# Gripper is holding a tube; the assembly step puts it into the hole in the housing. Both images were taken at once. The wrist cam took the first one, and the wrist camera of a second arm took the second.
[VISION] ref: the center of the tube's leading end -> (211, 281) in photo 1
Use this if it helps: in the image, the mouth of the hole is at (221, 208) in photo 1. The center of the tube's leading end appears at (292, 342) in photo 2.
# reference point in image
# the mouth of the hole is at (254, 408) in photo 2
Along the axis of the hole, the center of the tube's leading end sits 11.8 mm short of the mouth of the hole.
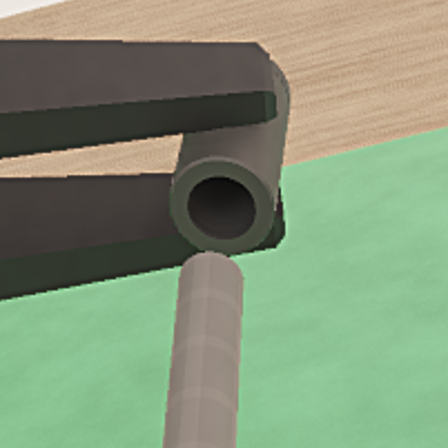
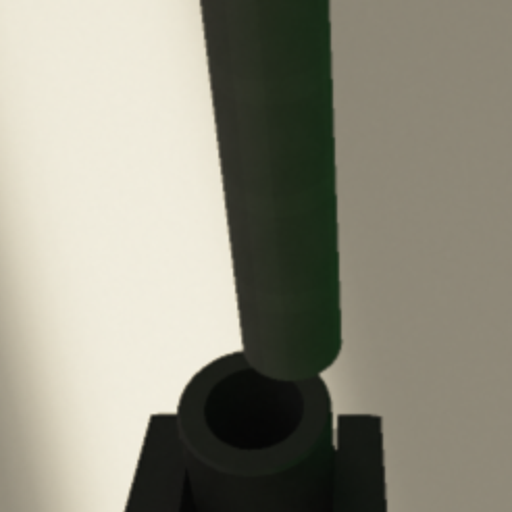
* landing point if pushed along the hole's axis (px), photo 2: (299, 414)
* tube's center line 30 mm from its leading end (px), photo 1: (202, 410)
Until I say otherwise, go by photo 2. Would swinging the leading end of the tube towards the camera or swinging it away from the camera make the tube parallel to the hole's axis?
away
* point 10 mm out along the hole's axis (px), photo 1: (214, 245)
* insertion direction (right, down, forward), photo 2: [0.00, 0.55, 0.83]
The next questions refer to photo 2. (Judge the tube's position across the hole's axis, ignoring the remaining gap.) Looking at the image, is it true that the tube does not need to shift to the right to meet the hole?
Yes
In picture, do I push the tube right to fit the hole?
No
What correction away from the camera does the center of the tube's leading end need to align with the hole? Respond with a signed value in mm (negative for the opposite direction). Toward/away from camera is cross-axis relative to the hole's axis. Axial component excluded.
+1
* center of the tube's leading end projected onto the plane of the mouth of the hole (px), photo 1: (219, 237)
